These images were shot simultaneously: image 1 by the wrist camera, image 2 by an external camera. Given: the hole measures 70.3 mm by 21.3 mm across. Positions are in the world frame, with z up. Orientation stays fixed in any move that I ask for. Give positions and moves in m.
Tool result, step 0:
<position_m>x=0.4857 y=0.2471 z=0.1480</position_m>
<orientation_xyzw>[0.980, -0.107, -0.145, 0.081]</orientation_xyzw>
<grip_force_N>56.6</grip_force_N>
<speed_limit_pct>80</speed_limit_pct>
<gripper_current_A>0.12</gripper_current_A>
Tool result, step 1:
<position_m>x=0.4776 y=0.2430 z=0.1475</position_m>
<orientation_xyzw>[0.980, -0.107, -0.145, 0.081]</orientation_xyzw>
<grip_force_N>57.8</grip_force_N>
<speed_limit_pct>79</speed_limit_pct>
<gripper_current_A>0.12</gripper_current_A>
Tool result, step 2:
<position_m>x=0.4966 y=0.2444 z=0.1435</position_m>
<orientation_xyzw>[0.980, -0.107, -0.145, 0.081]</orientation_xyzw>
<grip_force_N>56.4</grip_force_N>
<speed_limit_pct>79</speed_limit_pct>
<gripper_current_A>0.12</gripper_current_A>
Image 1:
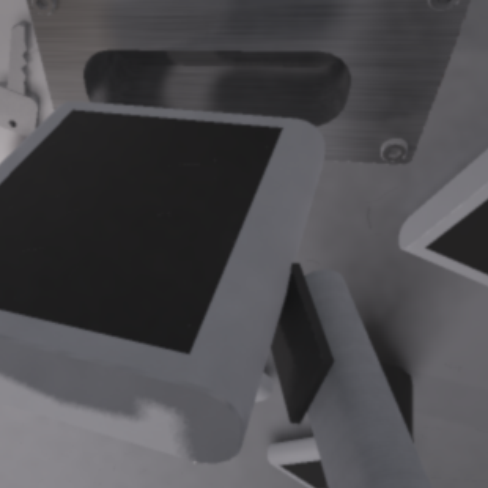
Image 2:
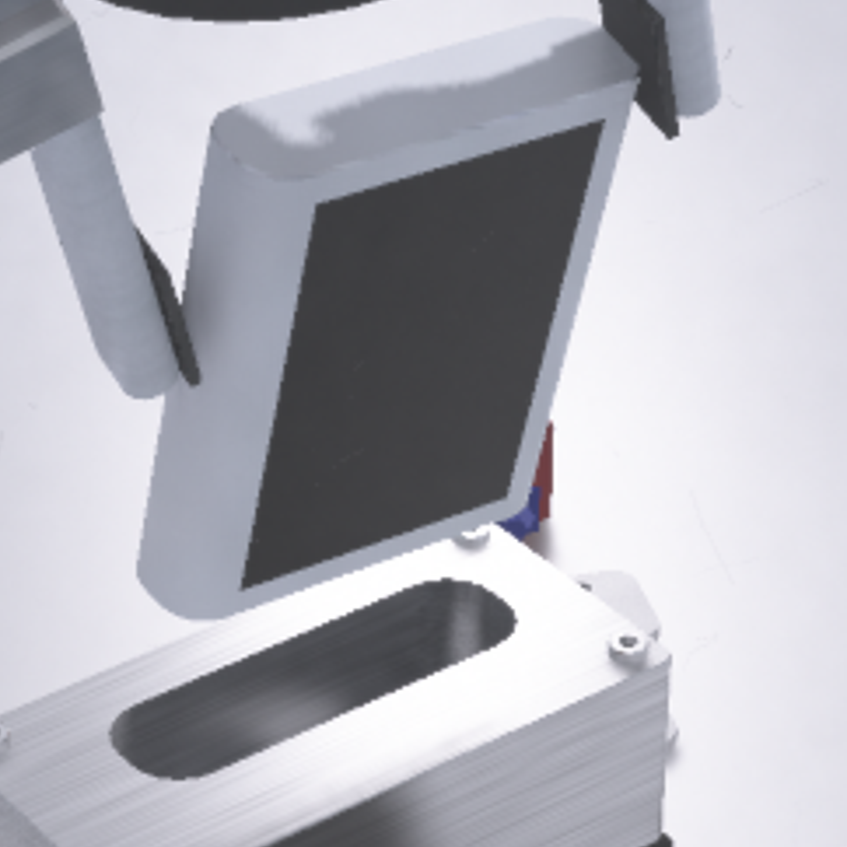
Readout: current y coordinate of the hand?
0.2444 m
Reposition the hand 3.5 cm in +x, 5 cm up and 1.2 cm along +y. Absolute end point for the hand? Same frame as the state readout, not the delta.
x=0.5316 y=0.2564 z=0.1935
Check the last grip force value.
56.4 N
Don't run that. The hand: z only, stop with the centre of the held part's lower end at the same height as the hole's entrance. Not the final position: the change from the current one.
x=0.0000 y=0.0000 z=-0.0268
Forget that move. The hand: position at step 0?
x=0.4857 y=0.2471 z=0.1480
